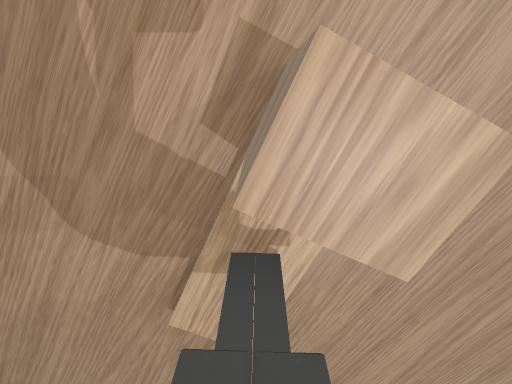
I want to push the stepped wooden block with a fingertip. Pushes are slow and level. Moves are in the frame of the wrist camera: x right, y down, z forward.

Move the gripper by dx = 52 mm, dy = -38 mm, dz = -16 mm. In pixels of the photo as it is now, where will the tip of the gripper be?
(363, 194)

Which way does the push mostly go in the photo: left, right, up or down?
right

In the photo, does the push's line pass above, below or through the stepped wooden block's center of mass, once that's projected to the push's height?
Below it

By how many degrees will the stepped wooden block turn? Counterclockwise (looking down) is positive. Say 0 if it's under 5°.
15
